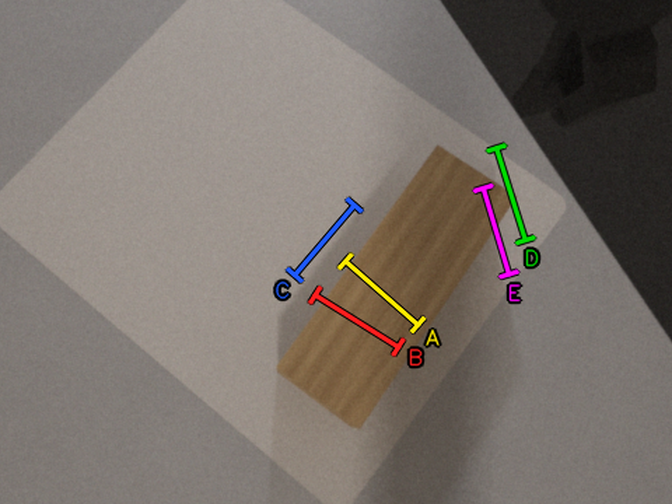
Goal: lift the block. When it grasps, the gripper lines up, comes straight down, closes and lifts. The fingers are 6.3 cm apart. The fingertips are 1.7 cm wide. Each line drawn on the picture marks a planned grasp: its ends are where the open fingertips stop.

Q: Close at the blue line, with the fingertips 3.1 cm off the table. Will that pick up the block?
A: No.
